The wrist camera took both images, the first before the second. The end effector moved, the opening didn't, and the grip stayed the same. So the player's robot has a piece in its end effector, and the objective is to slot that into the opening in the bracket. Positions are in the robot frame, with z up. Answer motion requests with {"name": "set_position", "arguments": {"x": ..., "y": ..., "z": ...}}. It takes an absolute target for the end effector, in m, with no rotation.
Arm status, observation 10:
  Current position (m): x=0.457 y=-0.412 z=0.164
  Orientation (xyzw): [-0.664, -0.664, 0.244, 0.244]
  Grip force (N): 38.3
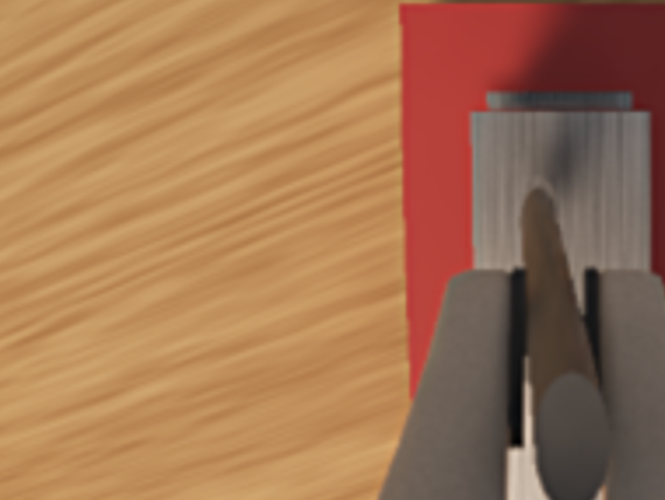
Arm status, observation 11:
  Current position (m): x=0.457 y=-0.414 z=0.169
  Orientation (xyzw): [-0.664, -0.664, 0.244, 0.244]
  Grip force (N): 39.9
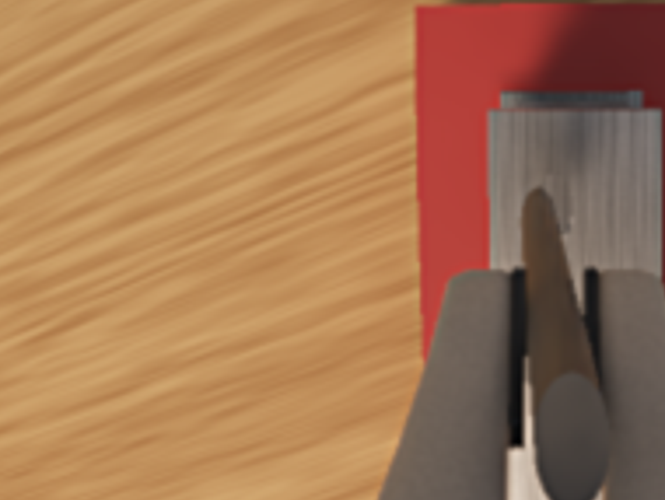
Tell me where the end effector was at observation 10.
x=0.457 y=-0.412 z=0.164
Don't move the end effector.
{"name": "set_position", "arguments": {"x": 0.457, "y": -0.414, "z": 0.169}}
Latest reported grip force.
39.9 N
